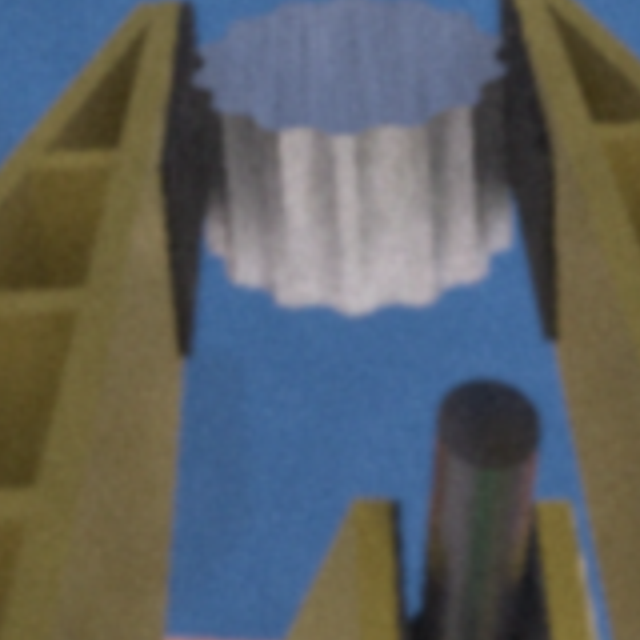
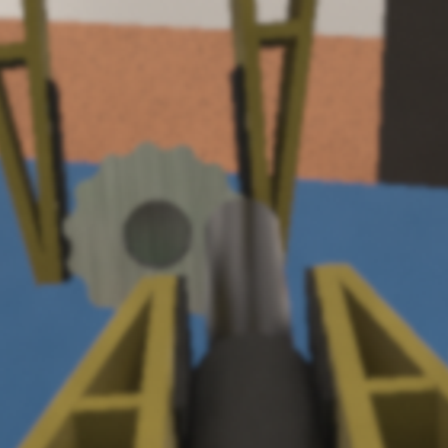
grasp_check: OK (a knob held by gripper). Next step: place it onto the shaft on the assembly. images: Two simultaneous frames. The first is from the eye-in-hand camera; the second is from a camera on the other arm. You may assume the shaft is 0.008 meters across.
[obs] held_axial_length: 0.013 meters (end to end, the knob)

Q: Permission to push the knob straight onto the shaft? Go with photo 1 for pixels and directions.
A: No. Tilt the knob's rear end 6° right and 19° toward the camera, pivoting on its leading end. Move the knob 10.7 mm right and 4.7 mm toward the camera. Then slide it straight on.
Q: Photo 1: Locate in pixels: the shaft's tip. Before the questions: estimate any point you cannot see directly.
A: (489, 423)
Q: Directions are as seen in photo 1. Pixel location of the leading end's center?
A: (358, 226)
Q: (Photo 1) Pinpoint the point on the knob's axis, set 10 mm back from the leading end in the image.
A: (351, 103)
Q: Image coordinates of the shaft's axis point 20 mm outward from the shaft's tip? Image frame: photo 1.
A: (508, 255)
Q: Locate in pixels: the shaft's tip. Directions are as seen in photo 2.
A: (242, 233)
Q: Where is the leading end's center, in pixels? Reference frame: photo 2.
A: (157, 234)
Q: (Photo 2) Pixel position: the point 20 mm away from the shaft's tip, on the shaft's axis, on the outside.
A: (237, 168)
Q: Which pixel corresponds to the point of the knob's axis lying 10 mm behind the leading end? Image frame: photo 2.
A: (156, 231)
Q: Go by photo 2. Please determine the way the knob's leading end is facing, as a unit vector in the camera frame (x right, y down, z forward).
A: [0.01, 0.00, -1.00]
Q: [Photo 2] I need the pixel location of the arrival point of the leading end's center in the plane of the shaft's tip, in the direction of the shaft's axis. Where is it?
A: (153, 290)
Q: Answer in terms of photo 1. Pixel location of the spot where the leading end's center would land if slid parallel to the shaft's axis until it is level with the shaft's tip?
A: (353, 355)
